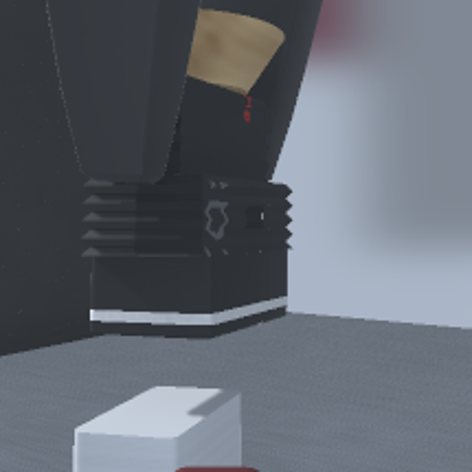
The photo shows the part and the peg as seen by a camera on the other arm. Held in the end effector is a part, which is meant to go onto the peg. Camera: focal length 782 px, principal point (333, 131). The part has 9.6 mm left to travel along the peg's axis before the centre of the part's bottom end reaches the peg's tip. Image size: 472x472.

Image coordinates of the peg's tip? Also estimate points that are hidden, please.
(164, 409)
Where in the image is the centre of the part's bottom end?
(196, 323)
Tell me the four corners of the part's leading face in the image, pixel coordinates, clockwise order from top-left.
(85, 333), (186, 311), (289, 315), (209, 340)
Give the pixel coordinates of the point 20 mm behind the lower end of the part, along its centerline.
(198, 194)
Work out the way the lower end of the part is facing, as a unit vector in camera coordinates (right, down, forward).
[0.00, 0.99, -0.11]
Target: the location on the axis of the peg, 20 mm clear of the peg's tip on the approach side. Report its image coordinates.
(164, 263)
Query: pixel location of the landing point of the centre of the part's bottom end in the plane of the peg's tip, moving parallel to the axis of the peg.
(196, 387)
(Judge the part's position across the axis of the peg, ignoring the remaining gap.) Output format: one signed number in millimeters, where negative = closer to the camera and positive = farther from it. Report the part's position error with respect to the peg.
11
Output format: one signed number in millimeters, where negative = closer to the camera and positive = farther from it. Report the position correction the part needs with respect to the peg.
-11
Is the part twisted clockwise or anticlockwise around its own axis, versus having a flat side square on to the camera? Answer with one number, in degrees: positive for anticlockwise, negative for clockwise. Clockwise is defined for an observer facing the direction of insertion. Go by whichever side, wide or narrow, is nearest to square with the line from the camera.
-28.6
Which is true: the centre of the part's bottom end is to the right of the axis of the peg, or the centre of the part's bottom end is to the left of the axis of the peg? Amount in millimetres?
Right, 5 mm
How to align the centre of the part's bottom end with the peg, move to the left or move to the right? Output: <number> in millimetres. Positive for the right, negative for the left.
-5
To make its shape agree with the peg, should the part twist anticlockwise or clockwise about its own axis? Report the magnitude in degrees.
Anticlockwise, 4.5°
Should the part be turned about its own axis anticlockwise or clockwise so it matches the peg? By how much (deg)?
Anticlockwise, 4.5°
